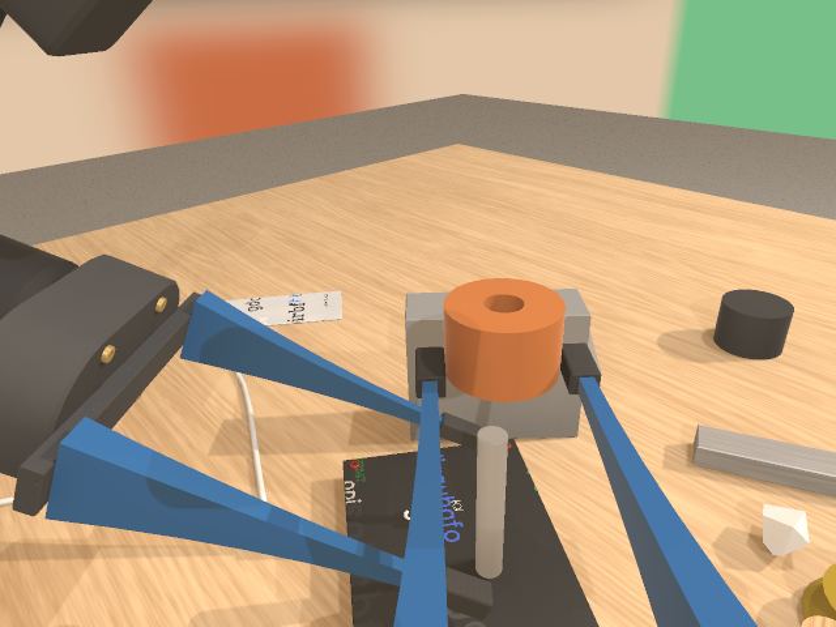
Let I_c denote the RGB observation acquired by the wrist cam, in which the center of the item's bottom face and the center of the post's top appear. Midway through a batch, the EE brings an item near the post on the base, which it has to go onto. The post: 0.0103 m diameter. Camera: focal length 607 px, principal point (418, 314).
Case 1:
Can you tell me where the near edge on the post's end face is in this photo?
(492, 445)
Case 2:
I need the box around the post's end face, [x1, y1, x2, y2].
[477, 425, 507, 445]
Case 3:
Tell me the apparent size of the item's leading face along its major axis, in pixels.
115 px
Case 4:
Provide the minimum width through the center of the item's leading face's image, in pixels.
62 px
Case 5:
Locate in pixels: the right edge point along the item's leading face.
(559, 371)
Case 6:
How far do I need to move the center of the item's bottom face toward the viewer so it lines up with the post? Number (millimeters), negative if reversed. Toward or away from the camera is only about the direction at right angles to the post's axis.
-10.6
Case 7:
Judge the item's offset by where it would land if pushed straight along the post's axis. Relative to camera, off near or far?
Near
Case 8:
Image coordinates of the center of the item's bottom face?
(501, 369)
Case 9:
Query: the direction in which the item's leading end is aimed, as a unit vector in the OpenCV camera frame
[0.03, 0.88, 0.47]
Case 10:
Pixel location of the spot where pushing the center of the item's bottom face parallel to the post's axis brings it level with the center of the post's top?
(498, 456)
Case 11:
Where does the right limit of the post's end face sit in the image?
(508, 436)
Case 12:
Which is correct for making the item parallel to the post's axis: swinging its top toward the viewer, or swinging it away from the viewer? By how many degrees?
0.0°
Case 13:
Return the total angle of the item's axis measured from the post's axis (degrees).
0.0°
